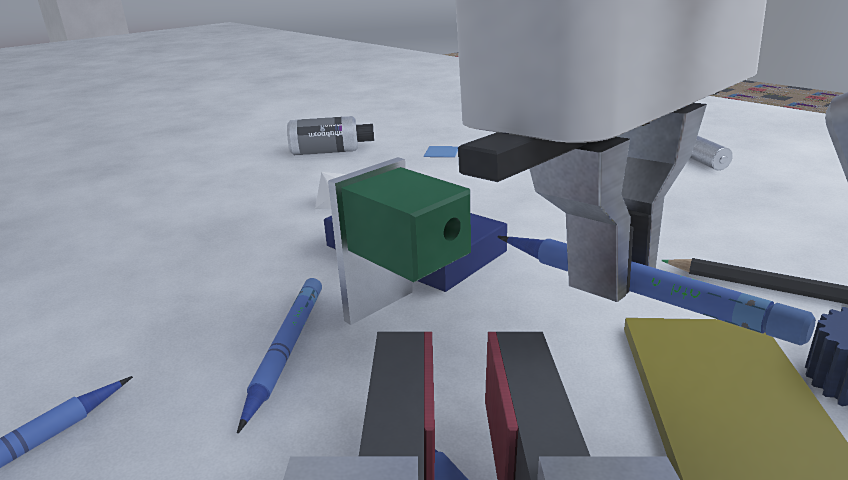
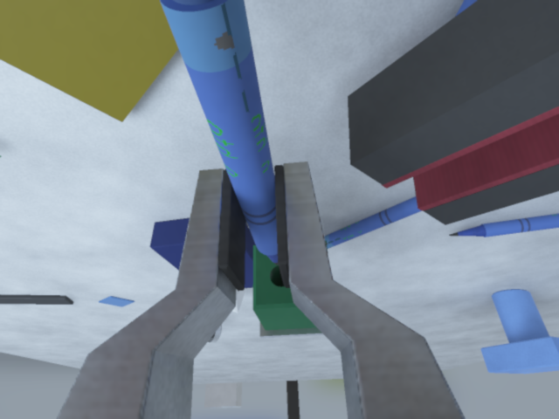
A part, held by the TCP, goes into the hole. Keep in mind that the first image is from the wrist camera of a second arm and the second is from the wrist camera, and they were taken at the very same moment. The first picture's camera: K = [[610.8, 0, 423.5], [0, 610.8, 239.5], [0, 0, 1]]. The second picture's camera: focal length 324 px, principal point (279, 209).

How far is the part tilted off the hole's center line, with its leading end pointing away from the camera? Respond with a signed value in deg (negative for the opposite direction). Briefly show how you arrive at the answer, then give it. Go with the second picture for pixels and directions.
If it were straight, the part would be seen about 23° from end-on
It's seen about 20° from end-on
Its back end leans 23 - 20 = 3° toward the camera, so its leading end points away from the camera
=> 3

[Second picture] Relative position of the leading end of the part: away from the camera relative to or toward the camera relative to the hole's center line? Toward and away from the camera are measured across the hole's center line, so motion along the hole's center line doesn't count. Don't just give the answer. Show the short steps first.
The second picture: leading end at (277, 264), hole at (281, 275)
The first picture: leading end at (498, 236), hole at (452, 229)
Let g be the gap along the axis, d the offset away from the second picture's camera, and s the offset to the right in the second picture
s ≈ -0.5 mm
In the second picture it looks 3.6 mm out along the axis: 0.35 g + 0.94 d + 0.01 s = 3.6
In the first picture it looks 14.2 mm out along the axis: 0.78 g + 0.43 d - 0.45 s = 14.2
Solving: g = 19.9 mm, d = -3.6 mm
=> Toward
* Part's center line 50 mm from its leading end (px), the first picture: (649, 282)
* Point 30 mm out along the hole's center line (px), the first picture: (524, 256)
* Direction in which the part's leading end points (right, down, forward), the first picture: [-0.69, -0.24, 0.68]
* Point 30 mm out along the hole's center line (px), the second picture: (272, 238)
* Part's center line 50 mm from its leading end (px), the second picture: (249, 166)
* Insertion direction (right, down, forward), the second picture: [0.09, 0.52, 0.85]
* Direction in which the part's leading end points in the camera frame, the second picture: [0.08, 0.47, 0.88]
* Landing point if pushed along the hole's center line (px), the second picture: (282, 285)
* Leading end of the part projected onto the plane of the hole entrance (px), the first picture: (451, 219)
